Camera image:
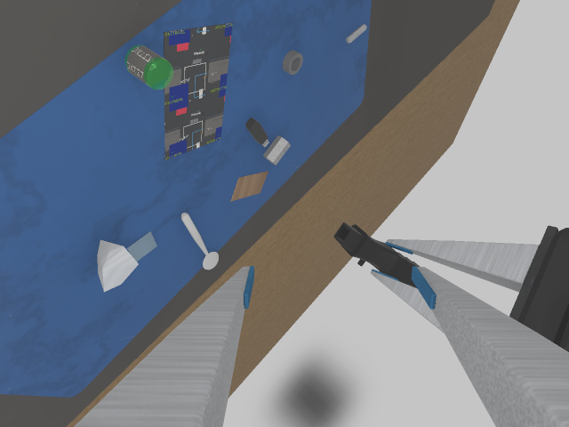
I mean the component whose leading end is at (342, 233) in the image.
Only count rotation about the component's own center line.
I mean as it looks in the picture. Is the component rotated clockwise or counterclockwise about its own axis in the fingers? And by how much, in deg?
18 degrees clockwise
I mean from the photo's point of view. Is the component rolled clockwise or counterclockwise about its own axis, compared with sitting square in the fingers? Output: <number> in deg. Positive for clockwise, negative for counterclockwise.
18
